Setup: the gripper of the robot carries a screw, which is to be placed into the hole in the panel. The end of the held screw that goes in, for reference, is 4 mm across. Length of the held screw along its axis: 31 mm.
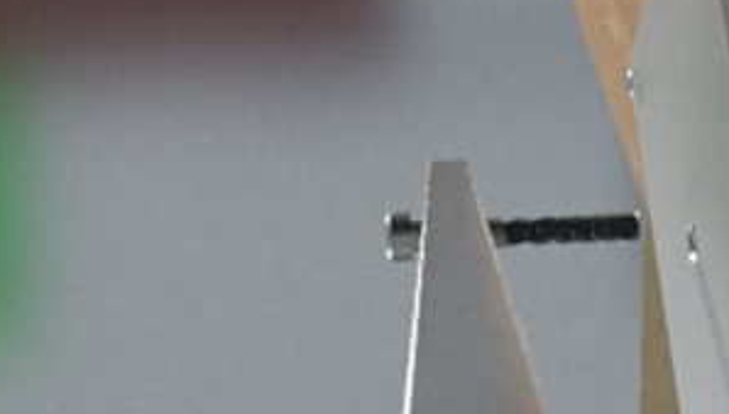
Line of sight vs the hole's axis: 79°
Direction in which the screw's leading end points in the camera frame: [1.00, -0.05, -0.07]
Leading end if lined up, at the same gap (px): (644, 244)

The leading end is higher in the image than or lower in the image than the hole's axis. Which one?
Higher

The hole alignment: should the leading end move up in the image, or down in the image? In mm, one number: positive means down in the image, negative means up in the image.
2.2
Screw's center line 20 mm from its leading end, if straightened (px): (478, 235)
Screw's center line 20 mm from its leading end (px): (477, 233)
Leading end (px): (638, 226)

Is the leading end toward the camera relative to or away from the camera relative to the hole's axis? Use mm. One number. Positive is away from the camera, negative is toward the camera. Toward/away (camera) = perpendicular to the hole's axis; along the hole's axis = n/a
2.9

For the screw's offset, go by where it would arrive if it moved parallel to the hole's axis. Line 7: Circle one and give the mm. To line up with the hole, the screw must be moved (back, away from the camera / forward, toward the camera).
Forward, toward the camera, 2.9 mm
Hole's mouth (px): (692, 241)
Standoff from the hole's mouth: 5.8 mm
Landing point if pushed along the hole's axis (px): (685, 224)
